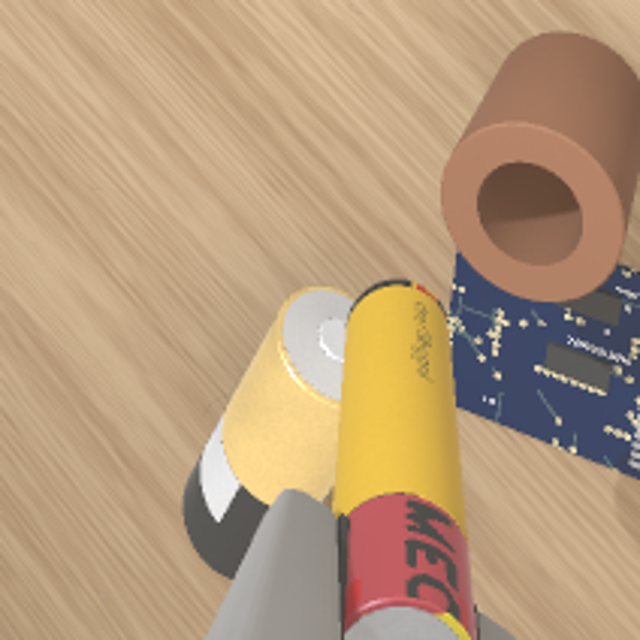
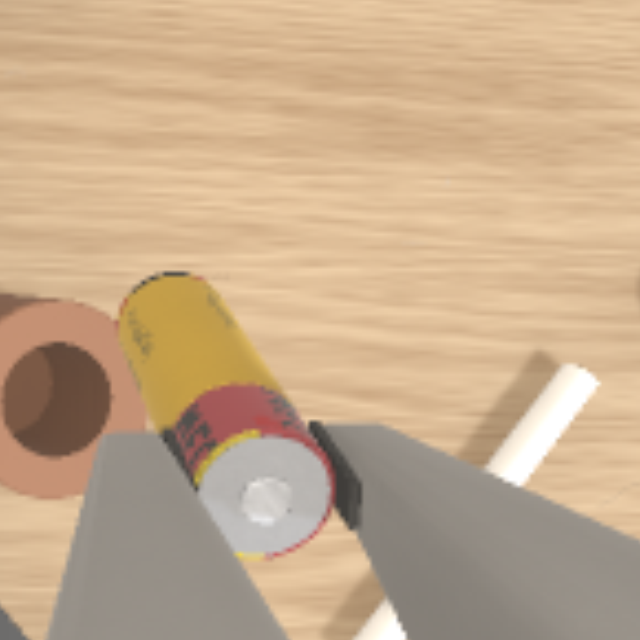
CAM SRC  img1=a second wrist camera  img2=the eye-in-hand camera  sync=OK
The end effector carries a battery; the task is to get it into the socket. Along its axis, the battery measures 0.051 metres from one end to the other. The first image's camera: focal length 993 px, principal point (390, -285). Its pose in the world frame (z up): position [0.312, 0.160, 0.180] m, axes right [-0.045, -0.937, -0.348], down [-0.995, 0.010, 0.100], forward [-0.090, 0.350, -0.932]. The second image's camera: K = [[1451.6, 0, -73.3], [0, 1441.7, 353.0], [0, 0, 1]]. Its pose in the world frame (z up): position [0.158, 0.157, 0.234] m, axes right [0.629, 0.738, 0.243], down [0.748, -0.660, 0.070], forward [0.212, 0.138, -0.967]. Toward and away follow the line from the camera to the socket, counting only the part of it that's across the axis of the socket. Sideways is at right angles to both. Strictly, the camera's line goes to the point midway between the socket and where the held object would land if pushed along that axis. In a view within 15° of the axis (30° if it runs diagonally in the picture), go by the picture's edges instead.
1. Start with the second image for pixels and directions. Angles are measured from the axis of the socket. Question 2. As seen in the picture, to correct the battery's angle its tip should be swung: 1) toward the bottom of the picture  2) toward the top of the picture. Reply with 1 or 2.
1
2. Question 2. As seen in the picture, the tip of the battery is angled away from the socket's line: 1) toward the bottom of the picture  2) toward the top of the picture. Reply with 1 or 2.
2
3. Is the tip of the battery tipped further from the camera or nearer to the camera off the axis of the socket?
further
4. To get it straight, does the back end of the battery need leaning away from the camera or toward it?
Away from the camera
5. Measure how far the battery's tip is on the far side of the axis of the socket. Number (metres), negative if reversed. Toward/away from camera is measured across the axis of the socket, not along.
0.0043
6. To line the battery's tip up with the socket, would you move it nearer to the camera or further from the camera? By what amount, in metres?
nearer, 0.0043 m
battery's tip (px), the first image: (397, 328)
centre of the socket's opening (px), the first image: (529, 213)
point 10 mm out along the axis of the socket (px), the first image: (514, 252)
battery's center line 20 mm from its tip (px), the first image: (398, 433)
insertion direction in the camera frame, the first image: [0.35, -0.10, 0.93]
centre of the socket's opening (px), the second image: (56, 400)
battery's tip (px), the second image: (170, 322)
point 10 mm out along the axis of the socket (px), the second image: (80, 407)
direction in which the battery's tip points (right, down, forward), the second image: [-0.02, -0.36, 0.93]
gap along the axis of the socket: 0.0239 m
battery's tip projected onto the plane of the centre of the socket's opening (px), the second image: (103, 314)
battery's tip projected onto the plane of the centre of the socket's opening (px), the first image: (448, 228)
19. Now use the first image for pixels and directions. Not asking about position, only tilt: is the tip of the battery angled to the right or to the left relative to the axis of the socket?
left
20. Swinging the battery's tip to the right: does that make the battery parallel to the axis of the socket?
yes
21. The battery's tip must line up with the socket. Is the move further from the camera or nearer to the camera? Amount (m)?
nearer, 0.0098 m
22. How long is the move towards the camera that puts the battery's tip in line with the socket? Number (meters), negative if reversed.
0.0098
